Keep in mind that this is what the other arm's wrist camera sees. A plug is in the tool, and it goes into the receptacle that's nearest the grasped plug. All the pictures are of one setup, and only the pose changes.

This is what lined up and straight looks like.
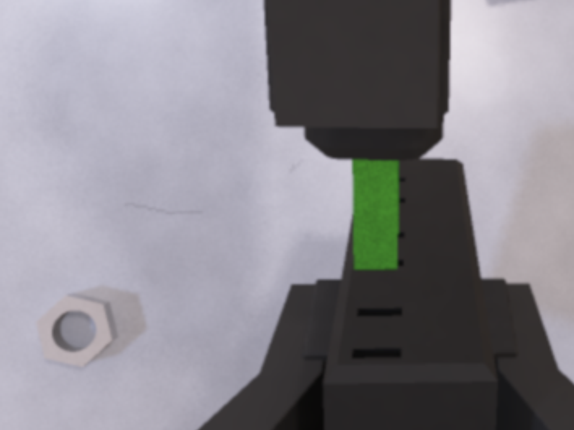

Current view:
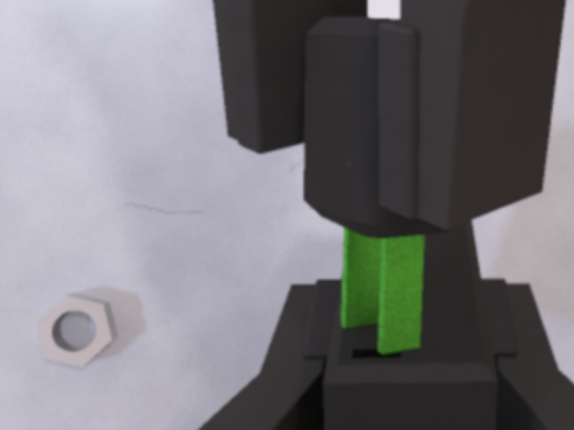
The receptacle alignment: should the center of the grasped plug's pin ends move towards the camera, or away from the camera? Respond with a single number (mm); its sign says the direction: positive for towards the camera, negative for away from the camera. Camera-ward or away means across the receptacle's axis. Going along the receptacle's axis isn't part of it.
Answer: -5

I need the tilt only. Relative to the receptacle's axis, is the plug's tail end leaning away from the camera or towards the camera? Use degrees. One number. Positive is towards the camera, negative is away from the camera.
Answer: -11.7
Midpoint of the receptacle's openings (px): (378, 331)
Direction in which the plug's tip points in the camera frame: [-0.05, 0.99, 0.14]
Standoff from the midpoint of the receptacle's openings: 2 mm

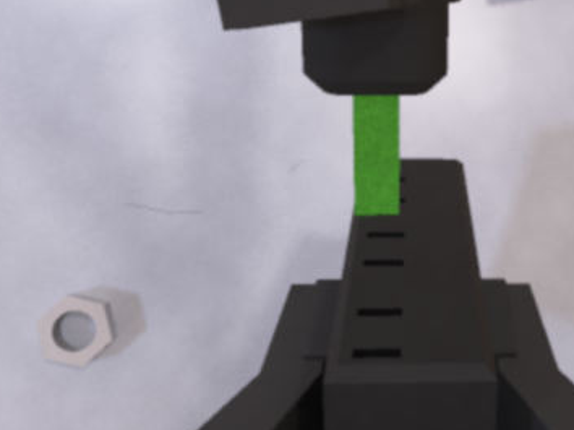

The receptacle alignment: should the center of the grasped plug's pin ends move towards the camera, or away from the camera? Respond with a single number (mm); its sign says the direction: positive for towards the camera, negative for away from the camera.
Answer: -2

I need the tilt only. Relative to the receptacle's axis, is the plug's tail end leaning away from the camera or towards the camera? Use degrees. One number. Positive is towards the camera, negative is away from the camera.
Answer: -0.5
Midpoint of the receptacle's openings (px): (378, 331)
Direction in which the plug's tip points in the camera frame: [-0.04, 0.94, 0.34]
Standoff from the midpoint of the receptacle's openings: 24 mm

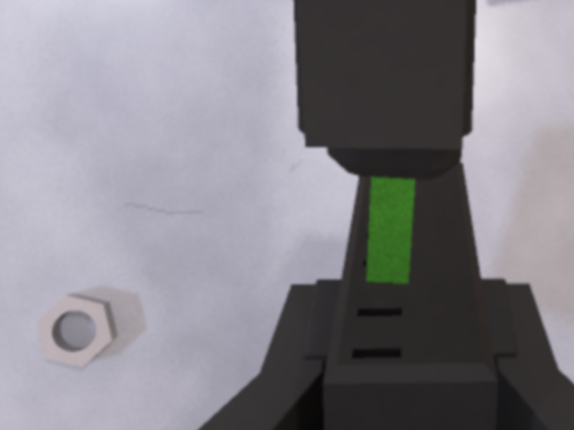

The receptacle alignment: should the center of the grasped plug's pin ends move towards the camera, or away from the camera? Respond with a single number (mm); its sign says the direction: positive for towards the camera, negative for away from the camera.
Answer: 2

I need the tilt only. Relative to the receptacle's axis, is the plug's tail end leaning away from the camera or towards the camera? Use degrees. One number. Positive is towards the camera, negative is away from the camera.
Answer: 0.4
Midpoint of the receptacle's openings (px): (378, 331)
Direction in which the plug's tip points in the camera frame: [-0.09, 0.94, 0.34]
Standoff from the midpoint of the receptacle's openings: 11 mm

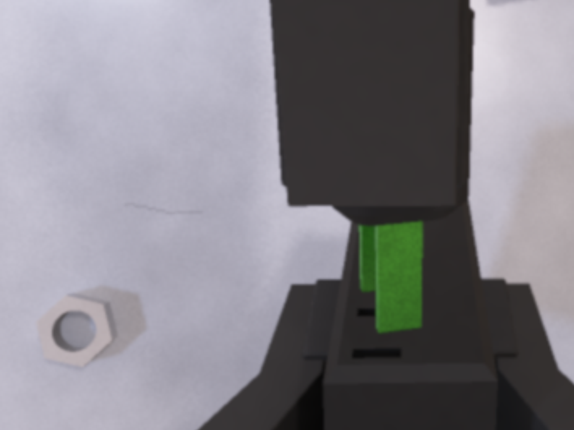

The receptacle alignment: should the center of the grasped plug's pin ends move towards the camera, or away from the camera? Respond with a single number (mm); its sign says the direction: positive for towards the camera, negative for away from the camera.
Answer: -6

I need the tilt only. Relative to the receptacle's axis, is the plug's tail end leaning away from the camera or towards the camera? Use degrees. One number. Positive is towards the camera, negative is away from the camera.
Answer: 0.0
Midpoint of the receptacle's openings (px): (378, 331)
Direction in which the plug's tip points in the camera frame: [-0.03, 0.94, 0.34]
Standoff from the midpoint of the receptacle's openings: 7 mm

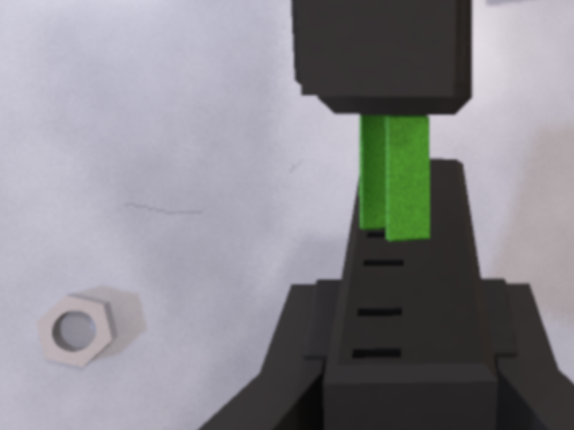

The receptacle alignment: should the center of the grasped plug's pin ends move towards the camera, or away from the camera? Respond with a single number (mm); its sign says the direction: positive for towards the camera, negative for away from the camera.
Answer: -1

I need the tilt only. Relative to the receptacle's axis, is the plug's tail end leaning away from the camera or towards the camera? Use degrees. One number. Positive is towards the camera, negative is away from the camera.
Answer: -15.9
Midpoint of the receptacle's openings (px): (378, 331)
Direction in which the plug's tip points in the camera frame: [0.00, 1.00, 0.07]
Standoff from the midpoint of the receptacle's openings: 17 mm

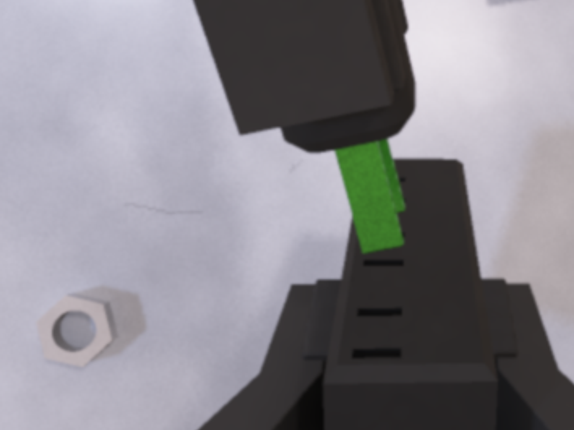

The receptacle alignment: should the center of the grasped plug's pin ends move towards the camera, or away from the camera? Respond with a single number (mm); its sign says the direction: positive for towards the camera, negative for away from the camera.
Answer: 5

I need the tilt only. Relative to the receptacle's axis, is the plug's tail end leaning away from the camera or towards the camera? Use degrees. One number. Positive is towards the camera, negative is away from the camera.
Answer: 0.9
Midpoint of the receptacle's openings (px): (378, 331)
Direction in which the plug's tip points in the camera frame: [0.19, 0.91, 0.38]
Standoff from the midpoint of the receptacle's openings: 16 mm

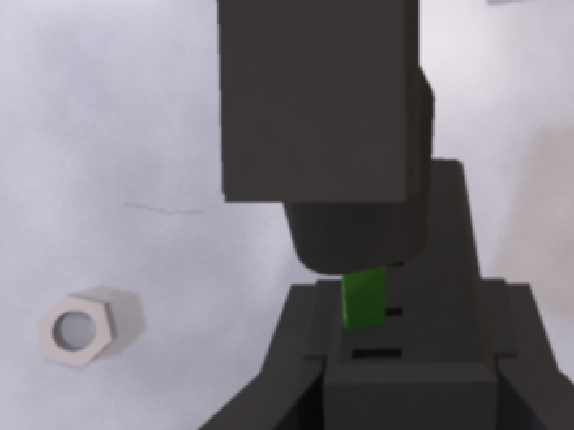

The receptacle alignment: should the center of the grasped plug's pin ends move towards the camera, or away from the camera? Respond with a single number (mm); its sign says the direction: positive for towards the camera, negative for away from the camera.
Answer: 6

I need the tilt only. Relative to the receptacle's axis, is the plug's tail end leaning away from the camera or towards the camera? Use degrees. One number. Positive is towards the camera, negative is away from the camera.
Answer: 23.1
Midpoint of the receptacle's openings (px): (378, 331)
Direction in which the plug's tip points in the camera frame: [-0.07, 0.73, 0.68]
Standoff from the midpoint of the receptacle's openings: 3 mm
